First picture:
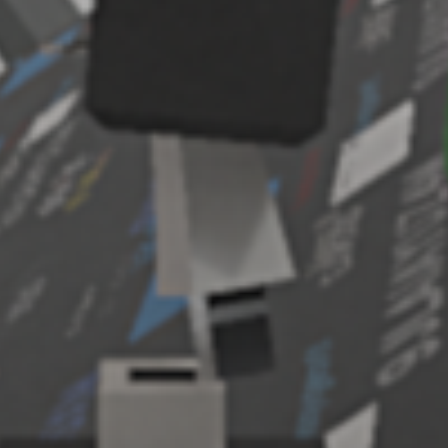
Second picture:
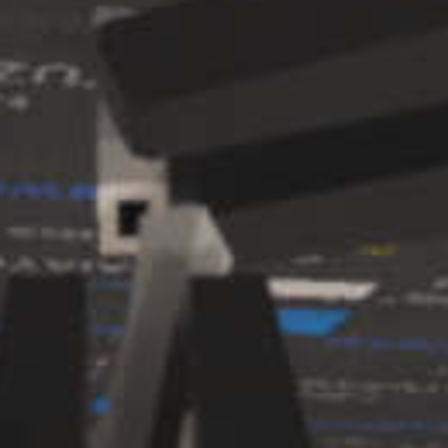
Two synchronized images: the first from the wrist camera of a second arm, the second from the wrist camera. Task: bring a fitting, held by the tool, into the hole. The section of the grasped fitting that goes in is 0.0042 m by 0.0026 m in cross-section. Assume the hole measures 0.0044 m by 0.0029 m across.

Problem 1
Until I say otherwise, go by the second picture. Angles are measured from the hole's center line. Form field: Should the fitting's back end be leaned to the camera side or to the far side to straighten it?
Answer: The back end should be leaned 8.2° to the camera side.

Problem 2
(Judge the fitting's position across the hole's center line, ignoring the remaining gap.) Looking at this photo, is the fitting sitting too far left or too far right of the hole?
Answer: It's sitting too far right.

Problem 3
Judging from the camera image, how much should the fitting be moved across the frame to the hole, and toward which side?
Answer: 6.2 mm toward the left

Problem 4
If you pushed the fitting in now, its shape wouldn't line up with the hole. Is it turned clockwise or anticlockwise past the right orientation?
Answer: It's turned anticlockwise past it.

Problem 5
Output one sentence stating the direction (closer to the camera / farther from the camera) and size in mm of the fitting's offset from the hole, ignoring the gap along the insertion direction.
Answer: The fitting is 4.7 mm closer to the camera.

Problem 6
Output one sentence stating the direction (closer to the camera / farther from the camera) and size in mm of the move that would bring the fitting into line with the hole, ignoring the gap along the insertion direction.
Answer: Move it 4.7 mm farther from the camera.

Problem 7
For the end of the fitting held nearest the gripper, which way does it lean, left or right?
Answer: left

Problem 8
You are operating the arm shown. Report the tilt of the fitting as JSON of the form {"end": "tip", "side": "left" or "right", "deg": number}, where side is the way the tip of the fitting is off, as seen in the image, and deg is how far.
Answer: {"end": "tip", "side": "right", "deg": 13.0}

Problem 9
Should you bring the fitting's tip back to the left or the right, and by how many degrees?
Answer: The left, 13.0°

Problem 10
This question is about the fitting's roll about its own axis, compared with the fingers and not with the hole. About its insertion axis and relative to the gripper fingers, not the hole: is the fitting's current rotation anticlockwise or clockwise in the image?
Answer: anticlockwise

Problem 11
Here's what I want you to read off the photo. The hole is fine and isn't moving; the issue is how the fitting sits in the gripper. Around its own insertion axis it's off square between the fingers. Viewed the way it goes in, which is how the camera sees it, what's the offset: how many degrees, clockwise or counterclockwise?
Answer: 23.1 degrees counterclockwise

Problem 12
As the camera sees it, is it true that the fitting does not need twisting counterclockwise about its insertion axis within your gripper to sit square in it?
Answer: Yes
